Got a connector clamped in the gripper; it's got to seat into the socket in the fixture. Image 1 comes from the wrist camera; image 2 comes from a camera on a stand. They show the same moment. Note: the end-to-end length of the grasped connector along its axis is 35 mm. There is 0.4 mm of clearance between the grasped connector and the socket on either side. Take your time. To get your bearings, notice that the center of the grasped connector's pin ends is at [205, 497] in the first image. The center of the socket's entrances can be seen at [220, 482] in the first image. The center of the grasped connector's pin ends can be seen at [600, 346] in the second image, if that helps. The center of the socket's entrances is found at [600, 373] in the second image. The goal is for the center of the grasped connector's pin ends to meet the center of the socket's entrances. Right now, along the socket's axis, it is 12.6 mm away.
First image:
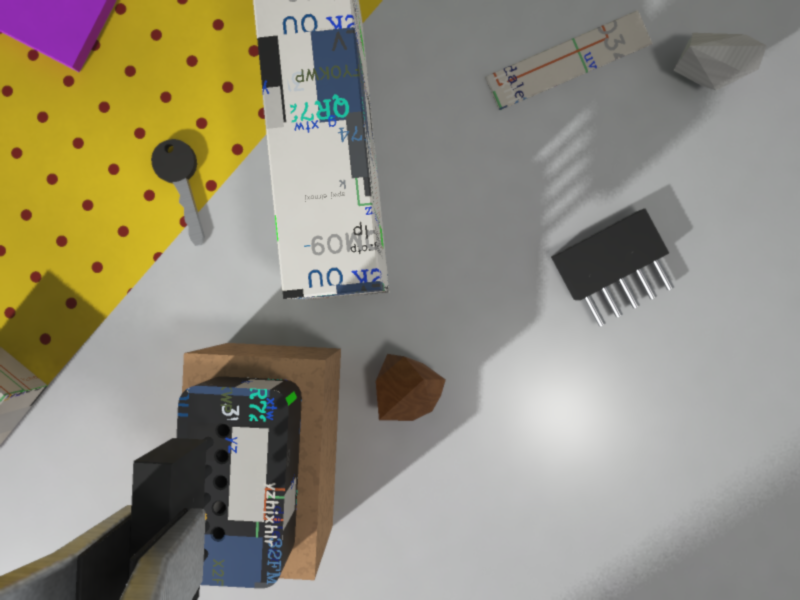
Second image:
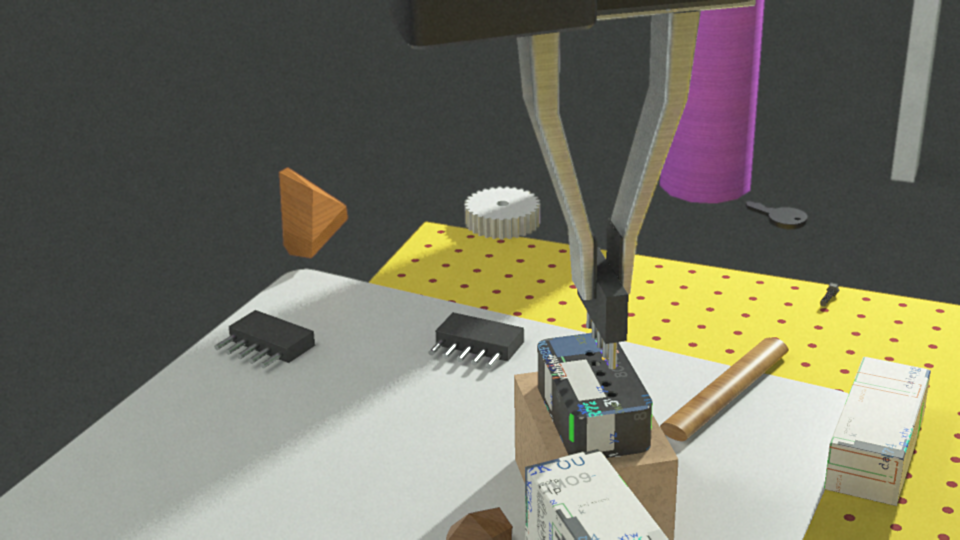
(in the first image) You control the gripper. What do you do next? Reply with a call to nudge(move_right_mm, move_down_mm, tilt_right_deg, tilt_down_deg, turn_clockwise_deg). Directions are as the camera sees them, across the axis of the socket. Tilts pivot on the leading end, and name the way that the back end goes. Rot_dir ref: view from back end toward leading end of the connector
nudge(0.0, -0.3, 0, 0, 0)
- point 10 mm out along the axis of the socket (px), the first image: [208, 493]
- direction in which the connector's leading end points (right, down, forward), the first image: [0.01, 0.00, 1.00]
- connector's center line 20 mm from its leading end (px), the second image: [601, 303]
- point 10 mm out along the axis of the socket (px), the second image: [600, 352]
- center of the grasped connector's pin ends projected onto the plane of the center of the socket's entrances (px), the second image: [600, 372]
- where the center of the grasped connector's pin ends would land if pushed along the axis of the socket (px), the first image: [220, 483]
